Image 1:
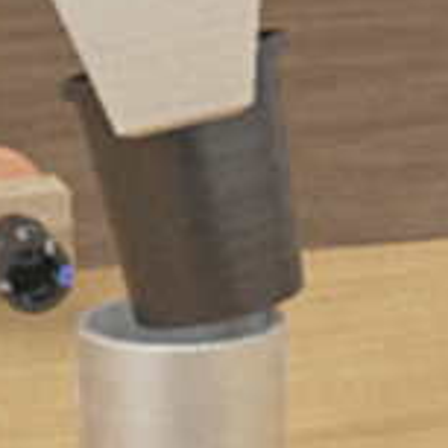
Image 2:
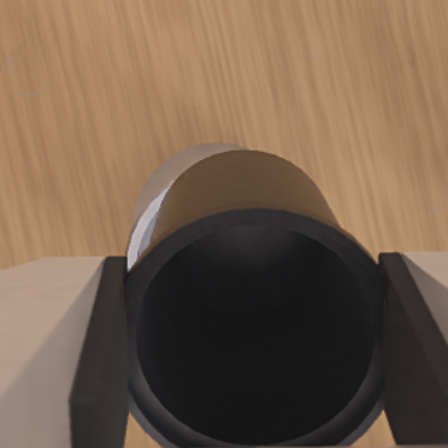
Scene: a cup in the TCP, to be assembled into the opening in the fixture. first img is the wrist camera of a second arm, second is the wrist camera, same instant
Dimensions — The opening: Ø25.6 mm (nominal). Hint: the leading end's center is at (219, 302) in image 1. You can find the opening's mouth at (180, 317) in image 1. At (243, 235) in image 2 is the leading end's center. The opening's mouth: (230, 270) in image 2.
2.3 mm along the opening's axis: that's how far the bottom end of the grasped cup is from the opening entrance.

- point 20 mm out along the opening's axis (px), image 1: (177, 166)
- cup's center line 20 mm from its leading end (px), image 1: (189, 151)
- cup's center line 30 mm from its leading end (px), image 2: (254, 339)
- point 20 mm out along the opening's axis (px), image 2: (241, 307)
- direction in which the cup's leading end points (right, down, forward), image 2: [0.02, -0.21, 0.98]
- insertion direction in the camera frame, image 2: [-0.02, -0.03, 1.00]
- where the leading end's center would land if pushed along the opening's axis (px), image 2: (242, 232)
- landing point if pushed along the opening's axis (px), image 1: (219, 319)
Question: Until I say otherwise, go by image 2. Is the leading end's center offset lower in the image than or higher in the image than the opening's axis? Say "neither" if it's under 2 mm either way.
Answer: higher
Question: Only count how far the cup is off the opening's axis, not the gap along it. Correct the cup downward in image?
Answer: Yes
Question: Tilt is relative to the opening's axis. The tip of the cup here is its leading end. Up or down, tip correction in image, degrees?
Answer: Down 11°
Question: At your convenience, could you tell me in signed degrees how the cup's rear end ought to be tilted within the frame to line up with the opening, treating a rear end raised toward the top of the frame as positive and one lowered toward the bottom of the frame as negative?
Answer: +11°
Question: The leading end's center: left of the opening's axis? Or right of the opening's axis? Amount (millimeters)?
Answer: right, 1.6 mm
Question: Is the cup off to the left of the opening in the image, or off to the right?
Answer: It's off to the right.
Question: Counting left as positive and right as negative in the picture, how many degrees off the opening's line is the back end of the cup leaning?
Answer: 2°
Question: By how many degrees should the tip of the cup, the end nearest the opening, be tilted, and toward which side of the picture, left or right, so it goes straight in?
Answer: 2° to the left
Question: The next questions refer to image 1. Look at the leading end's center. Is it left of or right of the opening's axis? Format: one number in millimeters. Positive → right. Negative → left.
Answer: 5.2
